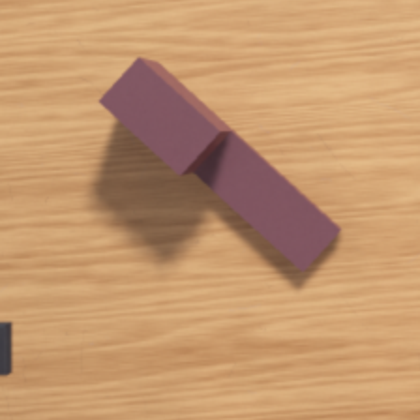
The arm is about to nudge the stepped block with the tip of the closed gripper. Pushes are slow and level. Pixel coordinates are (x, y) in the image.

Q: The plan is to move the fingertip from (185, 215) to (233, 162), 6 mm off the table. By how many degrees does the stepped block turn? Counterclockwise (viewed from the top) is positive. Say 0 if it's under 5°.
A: 25
